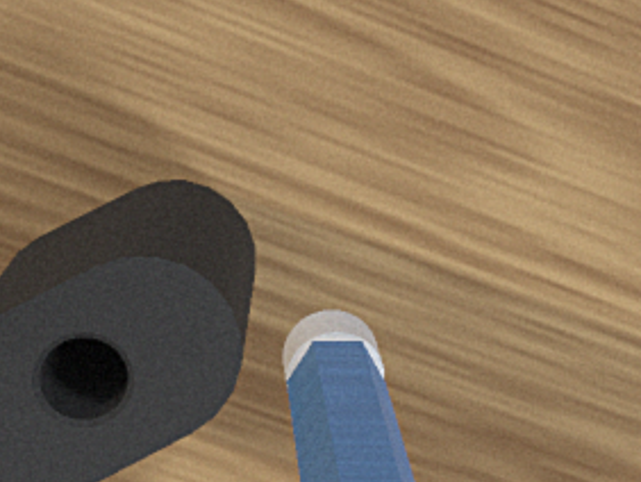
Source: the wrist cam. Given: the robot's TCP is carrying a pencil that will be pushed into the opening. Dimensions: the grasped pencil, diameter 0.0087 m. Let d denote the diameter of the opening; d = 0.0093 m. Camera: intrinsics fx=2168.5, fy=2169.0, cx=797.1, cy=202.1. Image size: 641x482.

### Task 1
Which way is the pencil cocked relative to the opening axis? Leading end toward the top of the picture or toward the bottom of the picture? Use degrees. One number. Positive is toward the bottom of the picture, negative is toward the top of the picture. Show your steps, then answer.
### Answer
Leading end at (329, 352)
30 mm back along its center line: (350, 447)
If it were straight, that would be at (331, 436)
The difference has a component of 12.9 px toward the bottom of the picture
At about 11.92 px/mm, that's 12.9 / 11.92 = 1.1 mm
Its rear end leans asin(1.1 / 30) = 2° that way, so its leading end points toward the top of the picture
=> -2

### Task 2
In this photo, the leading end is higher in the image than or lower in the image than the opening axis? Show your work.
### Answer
Leading end at (329, 352), opening at (83, 380)
Gap along the axis ≈ 37.0 mm
Pushed straight in, it lands at (328, 276)
Its miss has a component of 92.4 px toward the top of the picture
Scale that way ≈ 8.88 px/mm
Offset = 92.4 / 8.88 = 10.4 mm
=> higher

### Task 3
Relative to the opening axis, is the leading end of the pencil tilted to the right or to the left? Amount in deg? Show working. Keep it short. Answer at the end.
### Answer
Leading end at (329, 352)
30 mm back along its center line: (350, 447)
If it were straight, that would be at (331, 436)
The difference has a component of 18.6 px to the right
At about 12.58 px/mm, that's 18.6 / 12.58 = 1.5 mm
Its rear end leans asin(1.5 / 30) = 3° that way, so its leading end points to the left
=> left, 3 degrees

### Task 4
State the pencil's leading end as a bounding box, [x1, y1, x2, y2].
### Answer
[293, 318, 365, 386]

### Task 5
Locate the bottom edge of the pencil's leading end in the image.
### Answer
(331, 386)

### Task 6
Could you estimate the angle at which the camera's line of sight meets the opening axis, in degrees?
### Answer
15 degrees

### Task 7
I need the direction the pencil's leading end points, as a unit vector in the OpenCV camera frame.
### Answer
[-0.26, -0.19, 0.95]
